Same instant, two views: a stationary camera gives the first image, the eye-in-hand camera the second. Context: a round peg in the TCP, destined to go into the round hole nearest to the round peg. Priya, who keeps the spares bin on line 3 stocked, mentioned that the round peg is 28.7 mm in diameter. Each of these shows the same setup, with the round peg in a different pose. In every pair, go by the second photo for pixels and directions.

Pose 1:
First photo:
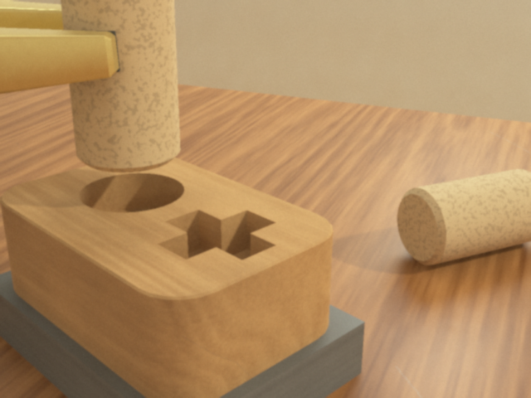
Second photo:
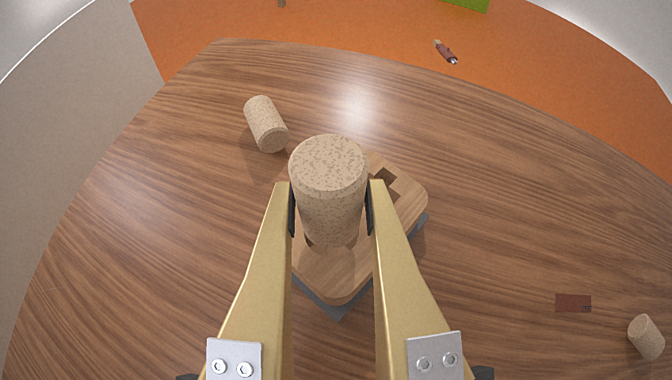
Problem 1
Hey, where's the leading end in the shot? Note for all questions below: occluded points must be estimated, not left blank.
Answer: (331, 223)
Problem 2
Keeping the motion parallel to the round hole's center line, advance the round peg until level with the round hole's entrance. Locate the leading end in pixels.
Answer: (331, 231)

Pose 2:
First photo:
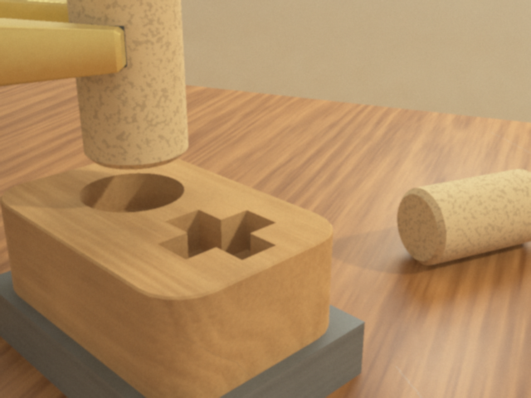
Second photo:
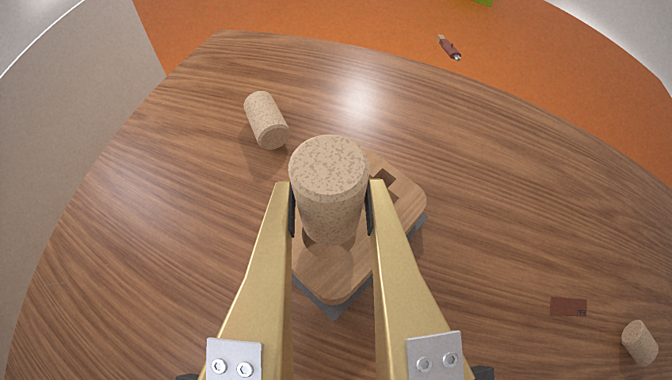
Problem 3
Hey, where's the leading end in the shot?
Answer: (330, 220)
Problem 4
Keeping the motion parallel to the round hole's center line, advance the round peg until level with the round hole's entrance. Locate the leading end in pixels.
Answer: (330, 228)

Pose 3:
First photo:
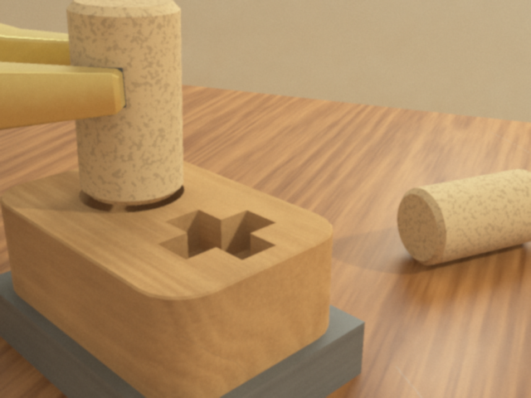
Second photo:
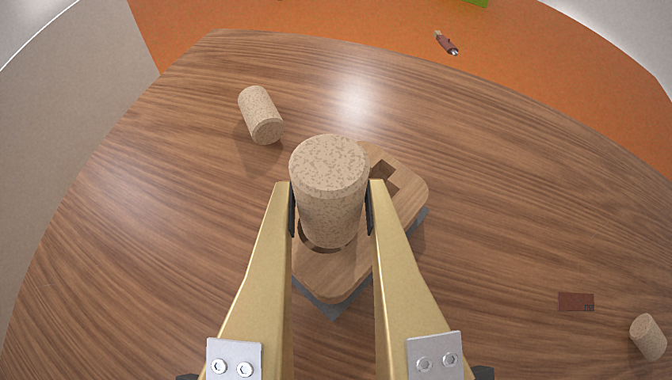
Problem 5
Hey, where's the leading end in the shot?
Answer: (330, 223)
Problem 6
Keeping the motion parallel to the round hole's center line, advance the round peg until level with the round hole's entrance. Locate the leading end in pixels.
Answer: (330, 224)

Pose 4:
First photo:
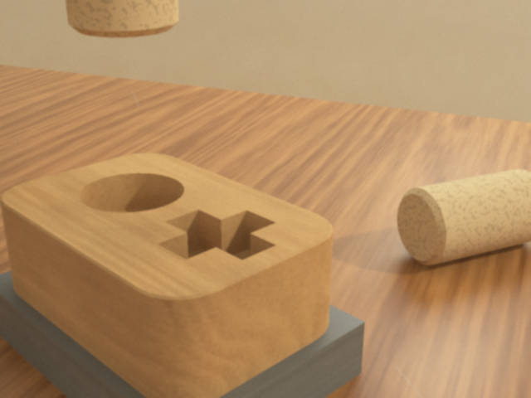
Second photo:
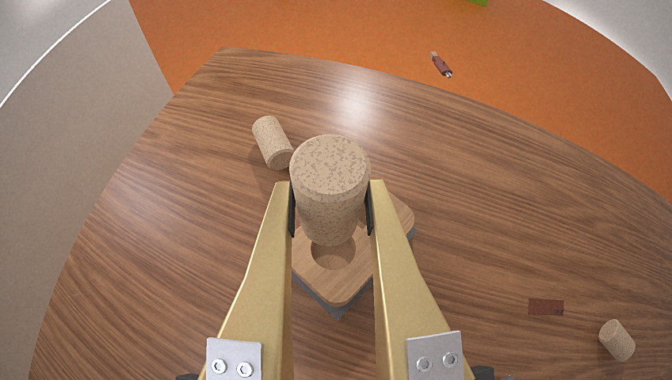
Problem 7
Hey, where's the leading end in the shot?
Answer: (328, 220)
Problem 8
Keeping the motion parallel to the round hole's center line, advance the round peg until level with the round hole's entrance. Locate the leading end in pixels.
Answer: (330, 246)
